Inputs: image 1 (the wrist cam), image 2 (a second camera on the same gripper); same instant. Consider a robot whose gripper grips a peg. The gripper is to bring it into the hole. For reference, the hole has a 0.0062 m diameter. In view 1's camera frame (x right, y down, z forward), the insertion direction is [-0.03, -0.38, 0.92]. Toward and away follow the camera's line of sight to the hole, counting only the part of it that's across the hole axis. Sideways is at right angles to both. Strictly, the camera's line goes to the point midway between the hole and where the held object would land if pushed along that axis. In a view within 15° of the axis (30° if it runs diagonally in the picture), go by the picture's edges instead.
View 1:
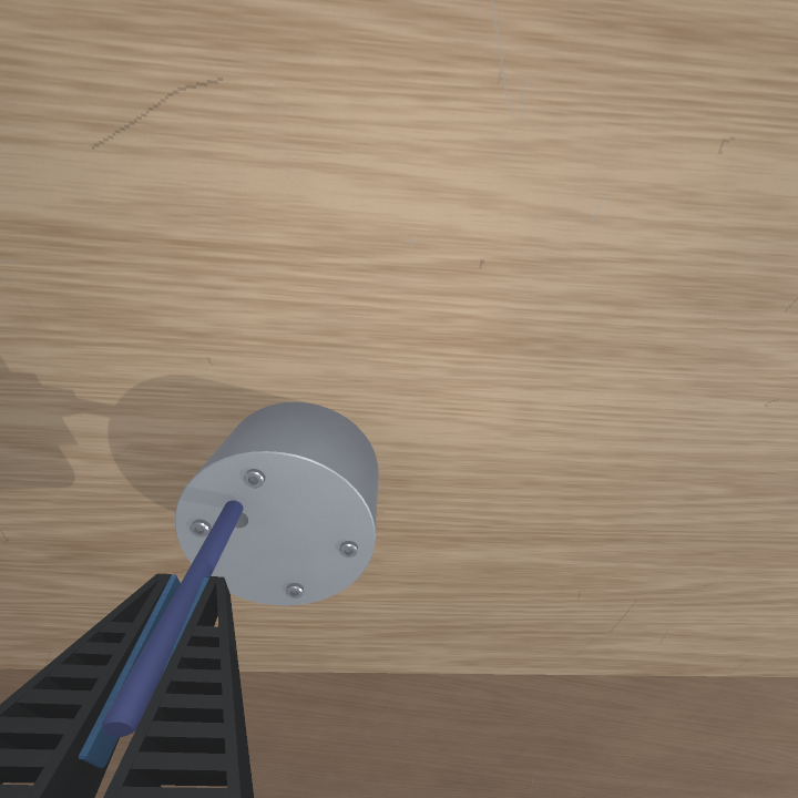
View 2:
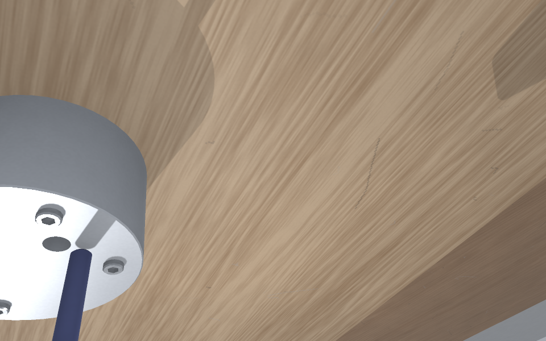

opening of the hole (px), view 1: (237, 519)
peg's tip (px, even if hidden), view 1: (234, 506)
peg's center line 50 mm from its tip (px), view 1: (119, 726)
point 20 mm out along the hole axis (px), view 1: (204, 578)
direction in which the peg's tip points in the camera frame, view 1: [-0.07, -0.39, 0.92]
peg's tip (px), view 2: (81, 253)
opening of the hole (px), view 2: (56, 244)
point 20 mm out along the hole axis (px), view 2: (37, 323)
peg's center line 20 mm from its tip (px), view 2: (66, 333)
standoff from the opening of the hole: 1 mm
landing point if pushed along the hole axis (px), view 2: (82, 248)
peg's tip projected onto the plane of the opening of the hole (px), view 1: (236, 503)
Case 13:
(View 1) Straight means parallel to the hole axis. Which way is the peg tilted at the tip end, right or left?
Left
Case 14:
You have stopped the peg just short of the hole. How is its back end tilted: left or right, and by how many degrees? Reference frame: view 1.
Right, 2.4°
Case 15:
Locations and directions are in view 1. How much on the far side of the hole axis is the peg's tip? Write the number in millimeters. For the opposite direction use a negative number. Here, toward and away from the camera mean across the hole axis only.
-5
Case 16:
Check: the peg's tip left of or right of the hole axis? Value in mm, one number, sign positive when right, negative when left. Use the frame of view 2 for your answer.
+6
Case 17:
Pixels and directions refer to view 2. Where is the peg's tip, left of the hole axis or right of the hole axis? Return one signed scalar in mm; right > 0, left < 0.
+6
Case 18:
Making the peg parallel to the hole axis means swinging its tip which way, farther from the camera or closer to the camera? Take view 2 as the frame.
farther
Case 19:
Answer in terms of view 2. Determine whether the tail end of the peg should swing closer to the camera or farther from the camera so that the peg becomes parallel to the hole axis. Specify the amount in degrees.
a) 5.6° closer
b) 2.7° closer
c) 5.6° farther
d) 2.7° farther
b
